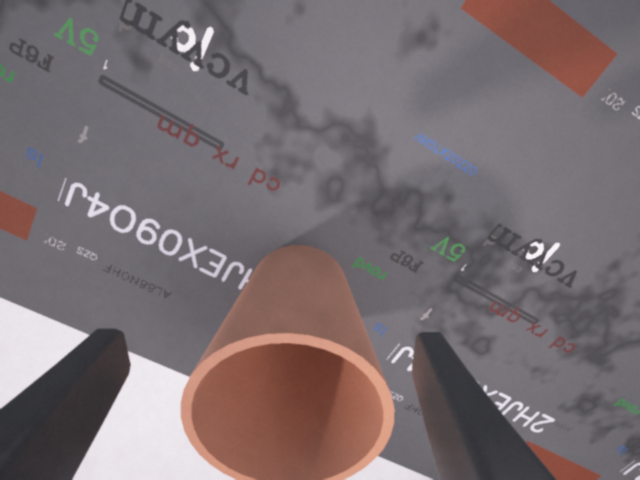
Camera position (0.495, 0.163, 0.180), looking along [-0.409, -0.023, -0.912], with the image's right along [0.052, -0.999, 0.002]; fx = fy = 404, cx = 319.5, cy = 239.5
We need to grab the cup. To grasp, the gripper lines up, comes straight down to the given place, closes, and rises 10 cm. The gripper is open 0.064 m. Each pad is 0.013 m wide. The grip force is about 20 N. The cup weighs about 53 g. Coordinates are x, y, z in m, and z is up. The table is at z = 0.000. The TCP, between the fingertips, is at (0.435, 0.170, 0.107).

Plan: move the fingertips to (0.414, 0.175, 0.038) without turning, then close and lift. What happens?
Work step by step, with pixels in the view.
Open fingertips: (197, 277) and (356, 278)
Their height above the table: 0.038 m
Way in: a finger hits the cup at (368, 366).
Answer: A finger hits the cup on the way in.

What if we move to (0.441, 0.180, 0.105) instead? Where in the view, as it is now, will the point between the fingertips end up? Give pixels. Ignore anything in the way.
(227, 321)

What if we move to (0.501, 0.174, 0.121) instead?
(229, 2)
